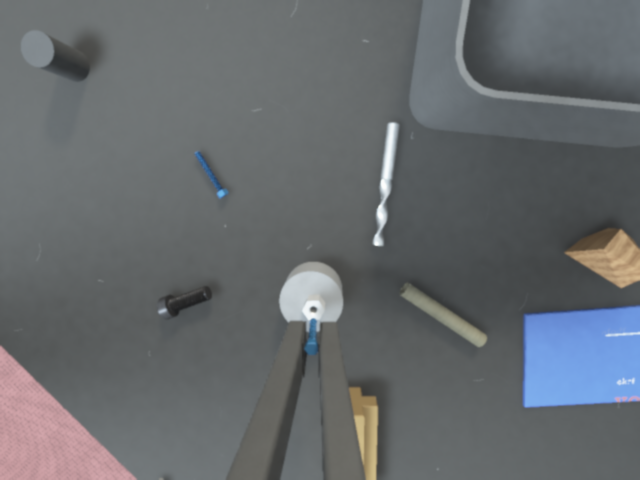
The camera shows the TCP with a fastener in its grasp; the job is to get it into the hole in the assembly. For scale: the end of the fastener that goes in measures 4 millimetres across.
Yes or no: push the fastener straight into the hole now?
No. Tilt the fastener's rear end 2 deg to the left, pivoting on its tip. Shift the fastener 0.8 mm to the left and 3.5 mm toward the viewer. Then slide it straight in.
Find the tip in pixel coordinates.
(313, 320)
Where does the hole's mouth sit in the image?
(313, 310)
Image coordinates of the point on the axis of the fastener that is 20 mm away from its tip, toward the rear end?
(312, 337)
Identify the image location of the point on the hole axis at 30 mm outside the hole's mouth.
(309, 334)
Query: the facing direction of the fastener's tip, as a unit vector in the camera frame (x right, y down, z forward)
[0.00, -0.17, 0.98]
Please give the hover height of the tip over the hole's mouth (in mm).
6.2
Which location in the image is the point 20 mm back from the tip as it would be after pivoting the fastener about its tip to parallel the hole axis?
(310, 337)
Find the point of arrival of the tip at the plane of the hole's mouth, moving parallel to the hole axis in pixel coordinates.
(314, 316)
